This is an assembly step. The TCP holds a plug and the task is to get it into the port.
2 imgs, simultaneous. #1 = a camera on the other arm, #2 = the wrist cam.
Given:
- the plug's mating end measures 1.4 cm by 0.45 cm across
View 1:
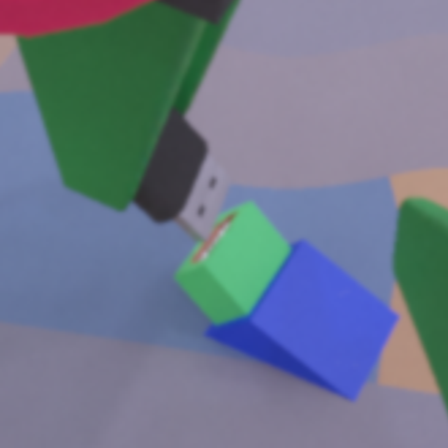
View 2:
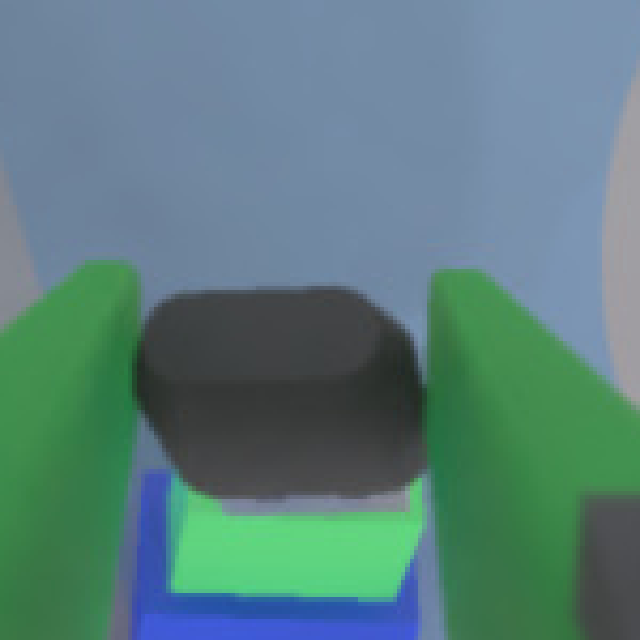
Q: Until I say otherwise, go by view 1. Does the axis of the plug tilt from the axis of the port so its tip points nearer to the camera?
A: no
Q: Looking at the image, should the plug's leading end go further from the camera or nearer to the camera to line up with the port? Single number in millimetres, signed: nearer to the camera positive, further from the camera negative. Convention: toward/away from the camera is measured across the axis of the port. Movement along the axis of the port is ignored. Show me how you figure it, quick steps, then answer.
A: View 1: tip at (211,211), port at (212,238)
View 2: tip at (318,486), port at (305,467)
Let g be the gap along the axis, d the offset away from view 1's camera, and s the offset to the right in view 1
s ≈ 3.1 mm
In view 1 it looks 3.9 mm out along the axis: 0.96 g + 0.27 d = 3.9
In view 2 it looks -1.1 mm out along the axis: 0.55 g + 0.77 d - 0.33 s = -1.1
Solving: g = 5.1 mm, d = -3.8 mm
Answer: -3.8
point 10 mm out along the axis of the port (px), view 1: (178,198)
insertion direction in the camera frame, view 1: [0.63, 0.74, 0.22]
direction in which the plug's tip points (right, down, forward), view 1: [0.60, 0.58, 0.55]
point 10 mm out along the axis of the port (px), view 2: (326,397)
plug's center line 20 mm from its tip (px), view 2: (283,394)
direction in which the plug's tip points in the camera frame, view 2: [0.08, 0.40, 0.91]
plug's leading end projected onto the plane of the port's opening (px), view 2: (307,519)
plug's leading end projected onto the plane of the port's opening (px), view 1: (228,231)
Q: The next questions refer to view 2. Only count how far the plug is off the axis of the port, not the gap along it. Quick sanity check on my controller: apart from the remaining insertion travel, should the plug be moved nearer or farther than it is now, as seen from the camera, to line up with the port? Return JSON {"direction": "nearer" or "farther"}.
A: {"direction": "farther"}
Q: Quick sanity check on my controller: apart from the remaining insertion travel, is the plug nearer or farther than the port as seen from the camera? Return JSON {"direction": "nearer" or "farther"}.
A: {"direction": "nearer"}
